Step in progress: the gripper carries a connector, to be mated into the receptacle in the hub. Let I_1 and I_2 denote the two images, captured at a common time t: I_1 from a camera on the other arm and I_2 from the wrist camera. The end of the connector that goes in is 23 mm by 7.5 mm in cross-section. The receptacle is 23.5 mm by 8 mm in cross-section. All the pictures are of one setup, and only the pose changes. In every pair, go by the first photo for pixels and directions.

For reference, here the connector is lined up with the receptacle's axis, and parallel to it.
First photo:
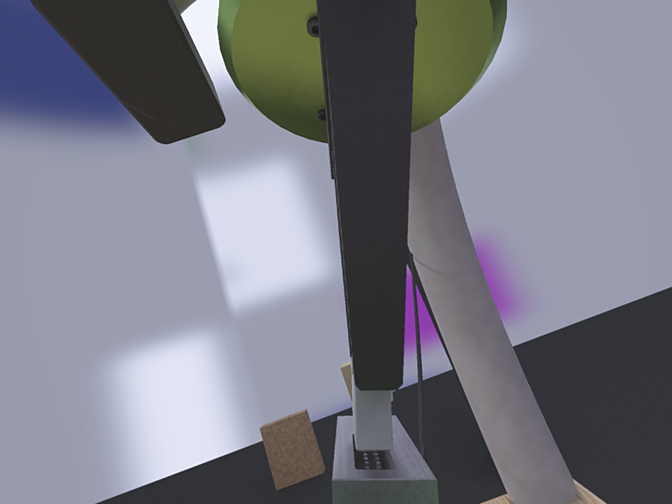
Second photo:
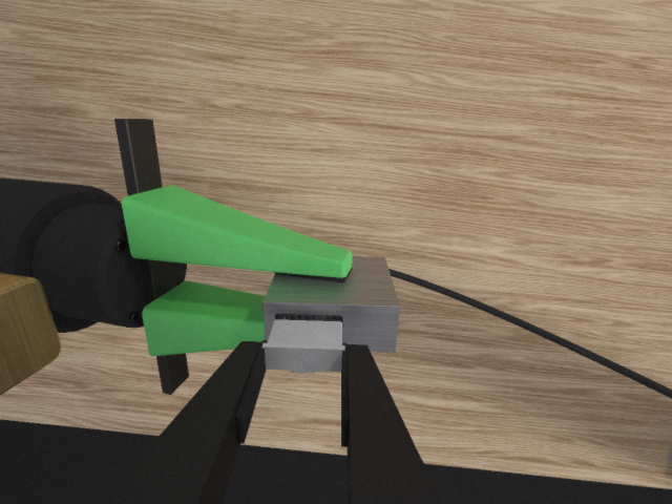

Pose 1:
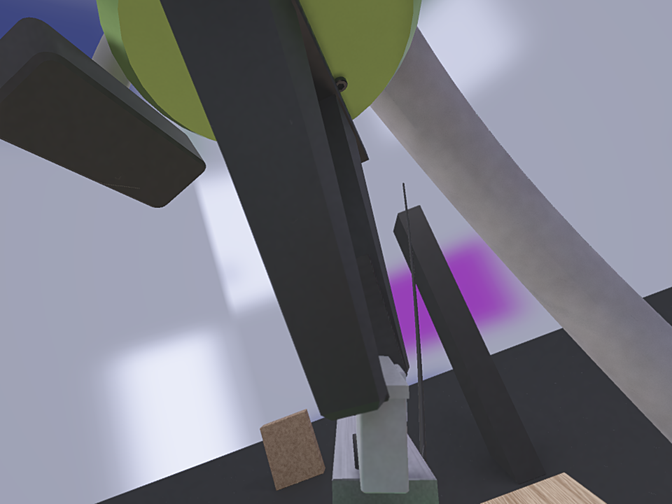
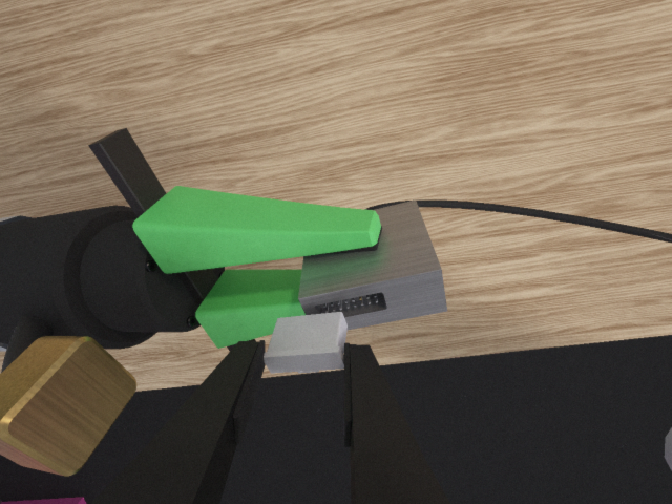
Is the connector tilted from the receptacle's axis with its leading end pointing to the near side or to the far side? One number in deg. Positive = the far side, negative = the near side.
7
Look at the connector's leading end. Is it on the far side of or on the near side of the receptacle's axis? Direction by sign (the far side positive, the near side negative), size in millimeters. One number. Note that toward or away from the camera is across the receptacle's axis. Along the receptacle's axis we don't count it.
-13.5
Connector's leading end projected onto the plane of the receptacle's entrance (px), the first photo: [378, 473]

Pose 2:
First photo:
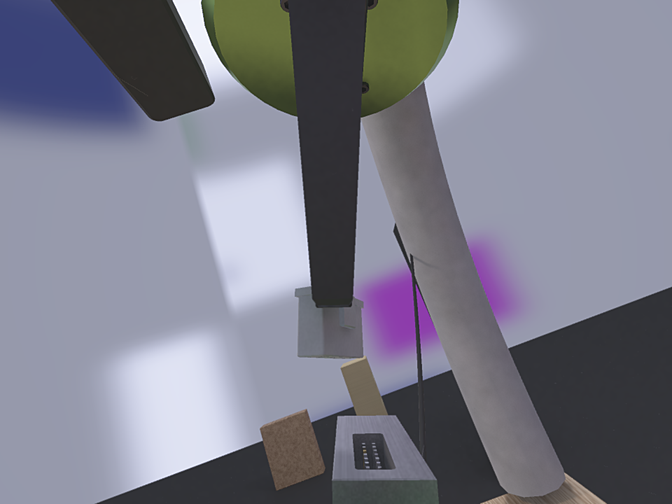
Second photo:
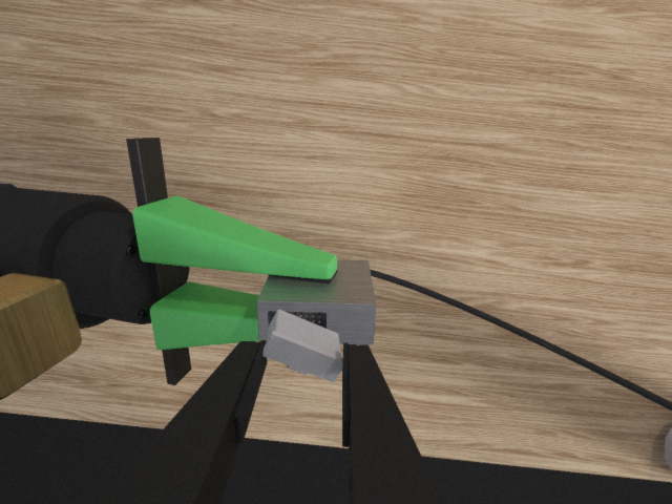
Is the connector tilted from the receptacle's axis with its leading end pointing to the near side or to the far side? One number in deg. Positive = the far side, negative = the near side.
-6
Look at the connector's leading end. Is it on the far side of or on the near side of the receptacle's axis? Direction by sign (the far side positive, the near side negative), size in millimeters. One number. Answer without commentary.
4.6
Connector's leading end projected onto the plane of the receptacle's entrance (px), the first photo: [334, 442]
